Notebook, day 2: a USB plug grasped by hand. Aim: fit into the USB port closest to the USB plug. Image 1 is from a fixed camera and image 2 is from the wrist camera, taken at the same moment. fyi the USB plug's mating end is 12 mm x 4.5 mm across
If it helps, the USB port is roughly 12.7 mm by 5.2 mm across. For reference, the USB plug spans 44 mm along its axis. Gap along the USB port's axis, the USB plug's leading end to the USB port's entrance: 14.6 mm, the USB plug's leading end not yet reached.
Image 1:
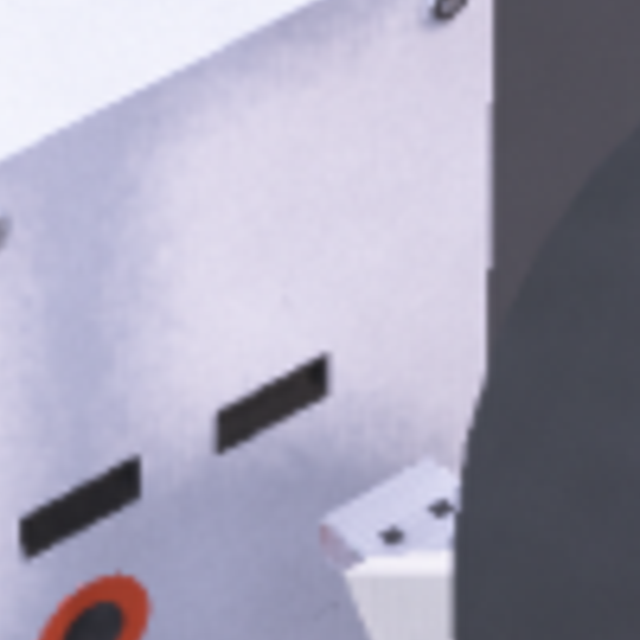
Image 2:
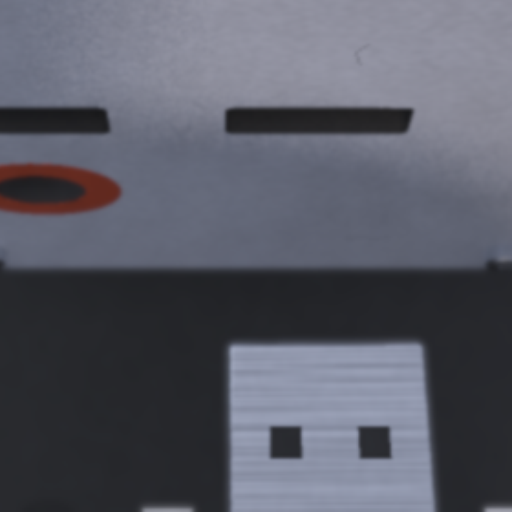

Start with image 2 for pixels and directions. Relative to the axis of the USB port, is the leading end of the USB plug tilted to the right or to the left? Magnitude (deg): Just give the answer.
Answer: 0°
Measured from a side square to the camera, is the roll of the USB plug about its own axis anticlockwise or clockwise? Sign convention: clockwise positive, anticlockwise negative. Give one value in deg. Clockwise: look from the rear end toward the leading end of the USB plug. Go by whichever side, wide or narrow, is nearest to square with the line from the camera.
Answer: 4
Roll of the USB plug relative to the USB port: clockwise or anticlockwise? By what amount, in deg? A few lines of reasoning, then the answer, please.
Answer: Across its leading end, its midline runs from (228, 350) to (418, 349)
Matched to the USB port, that would run from (228, 350) to (418, 349)
So it's rolled about 0°
Answer: 0°
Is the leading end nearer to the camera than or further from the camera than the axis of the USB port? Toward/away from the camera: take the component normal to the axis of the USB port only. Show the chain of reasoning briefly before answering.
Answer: Image 2: leading end at (323, 350), USB port at (318, 121)
Image 1: leading end at (375, 506), USB port at (272, 404)
Let g be the gap along the axis, d the offset away from image 2's camera, and s the offset to the right in image 2
s ≈ -0.2 mm
In image 2 it looks 14.1 mm out along the axis: 0.94 g + 0.34 d = 14.1
In image 1 it looks 0.7 mm across the axis (down is positive): 0.49 d - 0.87 s = 0.7
Solving: g = 14.6 mm, d = 1.1 mm
Answer: further
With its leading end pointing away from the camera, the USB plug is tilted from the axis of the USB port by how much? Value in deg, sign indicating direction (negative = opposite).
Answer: 0
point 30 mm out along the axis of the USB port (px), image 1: (489, 595)
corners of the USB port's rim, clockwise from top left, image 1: (212, 412), (329, 349), (330, 395), (215, 458)
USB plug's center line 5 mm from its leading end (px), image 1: (411, 537)
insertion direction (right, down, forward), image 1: [-0.60, -0.65, 0.47]
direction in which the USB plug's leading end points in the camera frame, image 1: [-0.60, -0.64, 0.47]
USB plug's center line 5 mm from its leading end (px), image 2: (327, 435)
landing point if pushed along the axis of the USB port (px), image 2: (315, 127)
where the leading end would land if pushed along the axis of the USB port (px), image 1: (271, 415)
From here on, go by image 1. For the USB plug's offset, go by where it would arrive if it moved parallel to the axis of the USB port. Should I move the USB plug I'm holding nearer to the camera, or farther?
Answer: I should move it nearer.
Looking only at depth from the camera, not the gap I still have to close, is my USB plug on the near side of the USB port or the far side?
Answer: It's on the far side.
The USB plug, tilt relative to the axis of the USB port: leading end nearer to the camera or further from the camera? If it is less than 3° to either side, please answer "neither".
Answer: neither
